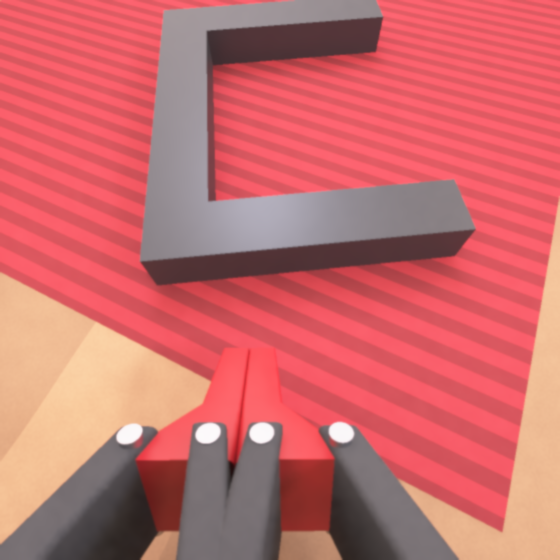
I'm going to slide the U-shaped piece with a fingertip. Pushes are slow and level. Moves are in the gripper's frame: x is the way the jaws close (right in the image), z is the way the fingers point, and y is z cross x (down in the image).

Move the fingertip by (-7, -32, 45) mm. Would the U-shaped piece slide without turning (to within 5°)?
Yes.

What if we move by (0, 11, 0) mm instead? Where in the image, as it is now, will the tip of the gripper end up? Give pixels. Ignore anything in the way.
(253, 408)

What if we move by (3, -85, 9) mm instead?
(244, 22)

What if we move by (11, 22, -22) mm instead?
(291, 506)

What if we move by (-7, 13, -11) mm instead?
(227, 444)
